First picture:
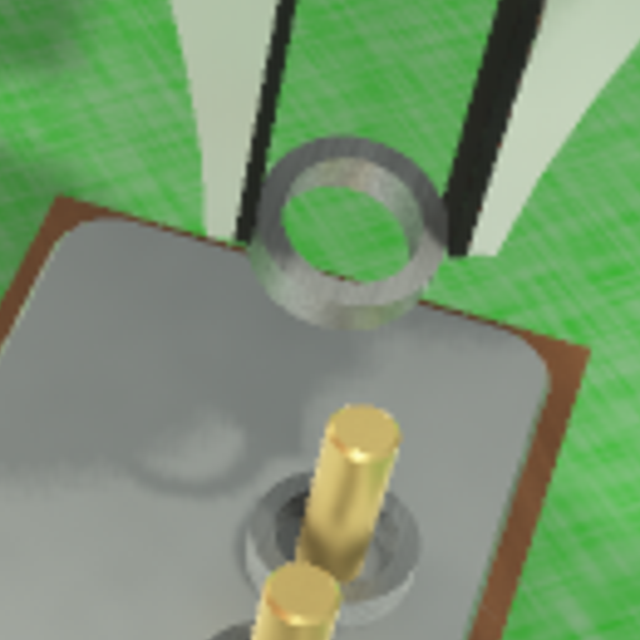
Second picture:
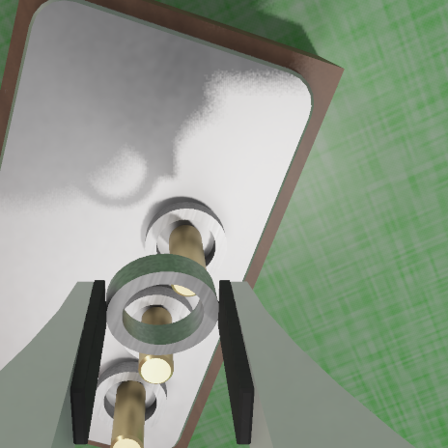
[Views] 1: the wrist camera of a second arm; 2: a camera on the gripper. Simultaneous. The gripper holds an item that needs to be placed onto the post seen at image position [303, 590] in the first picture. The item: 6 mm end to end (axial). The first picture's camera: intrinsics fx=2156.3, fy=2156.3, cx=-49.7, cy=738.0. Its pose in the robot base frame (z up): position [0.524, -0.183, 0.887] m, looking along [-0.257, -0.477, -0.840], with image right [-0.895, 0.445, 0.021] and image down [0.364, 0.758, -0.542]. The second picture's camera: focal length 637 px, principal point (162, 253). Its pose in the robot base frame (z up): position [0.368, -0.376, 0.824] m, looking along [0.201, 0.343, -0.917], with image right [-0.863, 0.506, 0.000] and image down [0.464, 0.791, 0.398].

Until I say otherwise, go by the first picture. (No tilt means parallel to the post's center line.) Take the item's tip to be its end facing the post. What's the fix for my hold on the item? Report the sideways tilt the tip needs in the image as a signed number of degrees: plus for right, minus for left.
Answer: 8°

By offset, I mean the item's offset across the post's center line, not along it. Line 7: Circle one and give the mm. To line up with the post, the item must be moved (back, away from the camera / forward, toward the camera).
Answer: Forward, toward the camera, 32.7 mm

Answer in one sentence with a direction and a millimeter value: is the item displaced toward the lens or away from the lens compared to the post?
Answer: It is displaced 32.7 mm away from the lens.

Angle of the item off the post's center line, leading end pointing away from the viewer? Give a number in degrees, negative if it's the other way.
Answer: +13

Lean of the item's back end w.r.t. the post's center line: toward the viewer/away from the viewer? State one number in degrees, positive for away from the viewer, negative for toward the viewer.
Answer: -13
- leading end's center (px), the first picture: (339, 246)
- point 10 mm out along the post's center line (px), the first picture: (317, 537)
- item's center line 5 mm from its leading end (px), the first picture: (351, 223)
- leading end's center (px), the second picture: (160, 296)
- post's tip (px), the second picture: (156, 370)
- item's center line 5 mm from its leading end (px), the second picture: (162, 312)
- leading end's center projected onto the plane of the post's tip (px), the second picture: (160, 252)
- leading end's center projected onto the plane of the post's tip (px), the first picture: (308, 378)

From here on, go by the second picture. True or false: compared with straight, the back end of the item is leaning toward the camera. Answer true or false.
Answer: false
